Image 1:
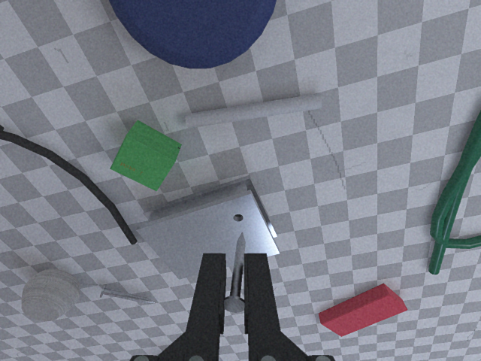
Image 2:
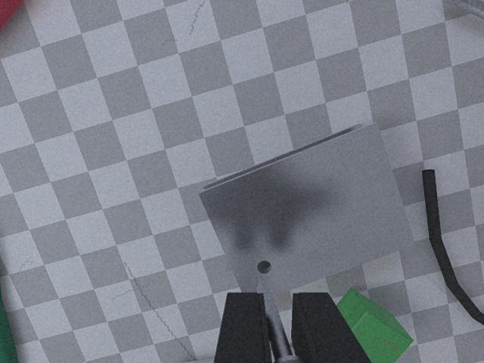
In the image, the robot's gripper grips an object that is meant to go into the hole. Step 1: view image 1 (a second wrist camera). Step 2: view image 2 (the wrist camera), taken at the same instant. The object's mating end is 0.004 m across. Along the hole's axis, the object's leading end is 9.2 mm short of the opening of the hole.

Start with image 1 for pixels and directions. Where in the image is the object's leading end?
(242, 232)
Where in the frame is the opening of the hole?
(238, 217)
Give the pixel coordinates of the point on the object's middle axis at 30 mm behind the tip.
(235, 288)
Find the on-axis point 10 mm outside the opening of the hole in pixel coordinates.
(238, 232)
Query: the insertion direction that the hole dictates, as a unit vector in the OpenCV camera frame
[0.00, -0.58, 0.82]
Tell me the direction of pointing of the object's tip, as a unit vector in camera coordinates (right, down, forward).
[0.09, -0.56, 0.82]
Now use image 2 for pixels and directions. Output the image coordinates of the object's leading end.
(260, 278)
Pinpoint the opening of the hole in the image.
(264, 267)
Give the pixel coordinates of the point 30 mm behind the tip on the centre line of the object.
(281, 351)
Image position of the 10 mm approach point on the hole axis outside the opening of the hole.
(266, 282)
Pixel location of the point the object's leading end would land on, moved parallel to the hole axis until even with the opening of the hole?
(258, 264)
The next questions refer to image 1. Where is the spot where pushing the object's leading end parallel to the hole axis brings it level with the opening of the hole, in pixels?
(242, 219)
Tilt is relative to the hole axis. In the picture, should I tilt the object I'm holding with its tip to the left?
Yes
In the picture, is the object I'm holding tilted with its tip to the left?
No
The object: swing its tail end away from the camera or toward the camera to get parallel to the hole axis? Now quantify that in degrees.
away, 1°
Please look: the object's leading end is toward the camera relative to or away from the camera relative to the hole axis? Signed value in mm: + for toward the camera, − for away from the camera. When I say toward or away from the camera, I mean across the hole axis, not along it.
-0.9
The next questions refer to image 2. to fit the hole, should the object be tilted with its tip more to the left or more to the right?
right
